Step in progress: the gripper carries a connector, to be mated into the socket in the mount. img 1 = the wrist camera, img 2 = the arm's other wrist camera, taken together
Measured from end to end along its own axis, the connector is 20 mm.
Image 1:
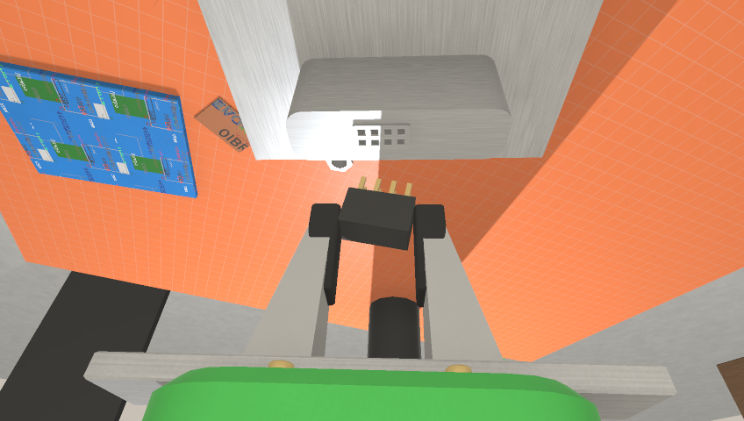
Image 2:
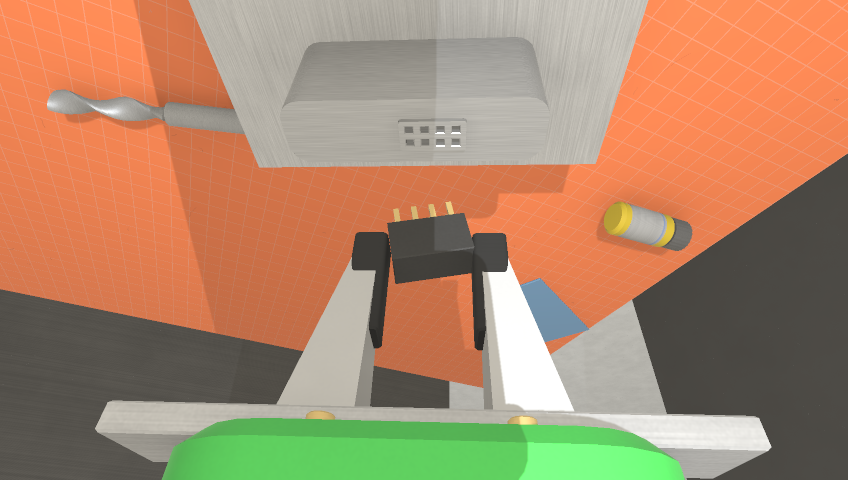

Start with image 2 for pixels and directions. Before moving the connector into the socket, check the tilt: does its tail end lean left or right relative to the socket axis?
Right

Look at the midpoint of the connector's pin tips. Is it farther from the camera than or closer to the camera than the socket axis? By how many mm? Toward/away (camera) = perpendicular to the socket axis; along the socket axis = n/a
Farther, 4.7 mm

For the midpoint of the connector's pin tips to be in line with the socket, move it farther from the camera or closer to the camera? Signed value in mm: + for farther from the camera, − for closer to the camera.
-4.7

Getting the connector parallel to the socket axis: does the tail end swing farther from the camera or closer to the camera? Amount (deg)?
Farther, 2.2°

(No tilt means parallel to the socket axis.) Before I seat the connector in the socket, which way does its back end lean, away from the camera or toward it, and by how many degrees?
Toward the camera, by 2.2 degrees.

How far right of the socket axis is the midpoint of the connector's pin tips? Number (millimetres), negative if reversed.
-2.1

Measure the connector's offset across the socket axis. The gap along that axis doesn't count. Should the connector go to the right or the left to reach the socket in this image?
The right
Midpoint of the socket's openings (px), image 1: (381, 137)
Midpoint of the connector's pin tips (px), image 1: (386, 186)
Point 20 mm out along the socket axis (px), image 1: (380, 174)
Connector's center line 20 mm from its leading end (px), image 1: (373, 235)
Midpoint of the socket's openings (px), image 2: (432, 136)
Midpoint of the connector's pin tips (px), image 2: (422, 213)
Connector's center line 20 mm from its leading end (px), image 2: (433, 266)
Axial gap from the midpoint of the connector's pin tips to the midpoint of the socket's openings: 30.2 mm
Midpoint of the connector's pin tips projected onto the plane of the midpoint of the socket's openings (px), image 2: (425, 147)
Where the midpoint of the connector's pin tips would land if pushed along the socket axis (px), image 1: (387, 128)
